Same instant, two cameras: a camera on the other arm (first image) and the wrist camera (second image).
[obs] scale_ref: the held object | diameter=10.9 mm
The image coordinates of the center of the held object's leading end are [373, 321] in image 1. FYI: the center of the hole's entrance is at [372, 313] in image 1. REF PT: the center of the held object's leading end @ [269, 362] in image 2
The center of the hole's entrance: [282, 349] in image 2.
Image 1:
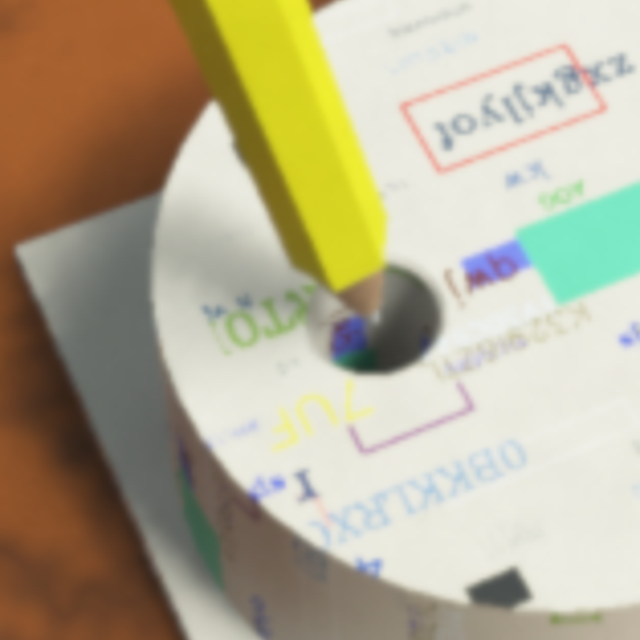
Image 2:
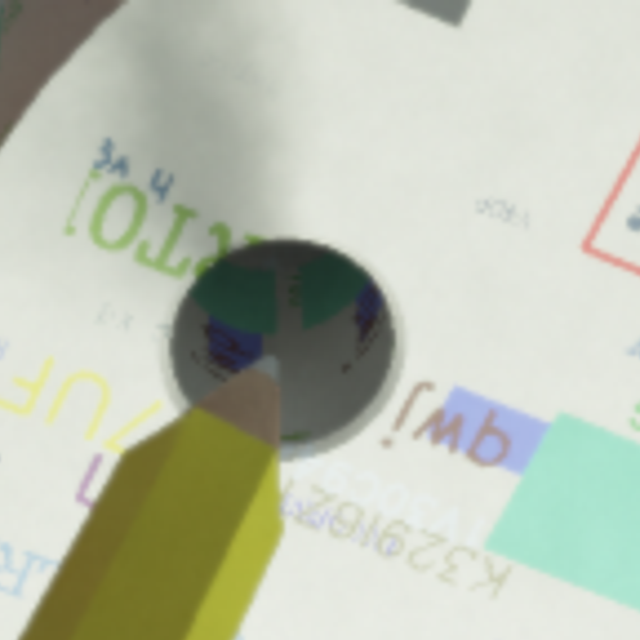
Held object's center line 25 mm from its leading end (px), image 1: [329, 216]
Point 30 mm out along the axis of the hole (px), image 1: [370, 142]
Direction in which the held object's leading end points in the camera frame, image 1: [0.16, 0.55, 0.82]
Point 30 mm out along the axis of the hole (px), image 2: [293, 573]
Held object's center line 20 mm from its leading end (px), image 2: [200, 497]
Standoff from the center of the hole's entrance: 0.3 mm
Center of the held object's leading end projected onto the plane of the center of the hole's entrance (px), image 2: [269, 361]
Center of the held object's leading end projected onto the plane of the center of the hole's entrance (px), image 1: [373, 322]

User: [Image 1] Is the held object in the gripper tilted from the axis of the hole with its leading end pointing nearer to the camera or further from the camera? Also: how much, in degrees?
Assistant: 8.7° further

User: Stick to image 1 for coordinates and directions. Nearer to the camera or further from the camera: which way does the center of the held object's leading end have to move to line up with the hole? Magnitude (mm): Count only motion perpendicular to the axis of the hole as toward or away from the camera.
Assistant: 1.1 mm further

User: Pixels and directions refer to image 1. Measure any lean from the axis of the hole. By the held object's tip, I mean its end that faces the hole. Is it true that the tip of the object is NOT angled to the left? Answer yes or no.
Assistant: yes

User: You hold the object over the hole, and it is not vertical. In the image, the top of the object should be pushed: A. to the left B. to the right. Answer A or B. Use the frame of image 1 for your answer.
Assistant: B

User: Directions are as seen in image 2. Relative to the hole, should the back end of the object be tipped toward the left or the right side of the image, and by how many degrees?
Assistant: Toward the right side, 12.7 degrees

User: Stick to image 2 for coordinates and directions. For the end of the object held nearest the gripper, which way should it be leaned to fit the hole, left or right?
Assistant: right
